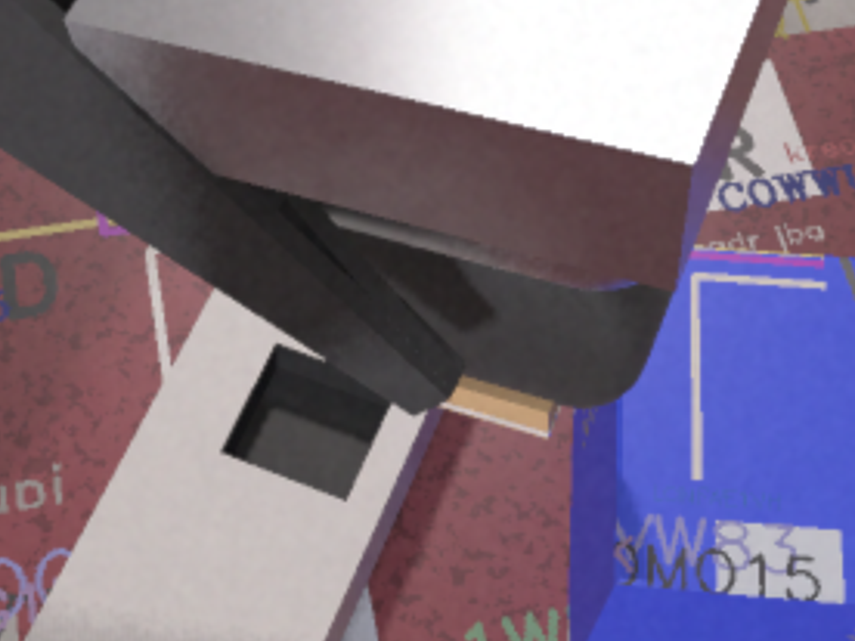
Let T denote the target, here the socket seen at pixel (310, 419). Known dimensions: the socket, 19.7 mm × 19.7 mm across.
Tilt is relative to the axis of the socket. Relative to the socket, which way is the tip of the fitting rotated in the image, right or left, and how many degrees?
Right, 8 degrees
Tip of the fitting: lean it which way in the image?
Left
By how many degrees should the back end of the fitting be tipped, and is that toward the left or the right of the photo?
8°, toward the right.
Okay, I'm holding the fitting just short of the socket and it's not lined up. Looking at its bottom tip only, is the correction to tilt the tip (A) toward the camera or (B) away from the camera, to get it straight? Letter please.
B
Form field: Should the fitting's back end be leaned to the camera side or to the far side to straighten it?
The back end should be leaned 3° to the camera side.
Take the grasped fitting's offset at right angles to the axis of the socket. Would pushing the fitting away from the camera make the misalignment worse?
No
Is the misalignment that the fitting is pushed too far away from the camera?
No
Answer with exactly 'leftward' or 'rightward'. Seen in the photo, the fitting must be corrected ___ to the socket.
leftward
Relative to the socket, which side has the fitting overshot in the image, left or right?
Right
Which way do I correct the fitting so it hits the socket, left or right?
left
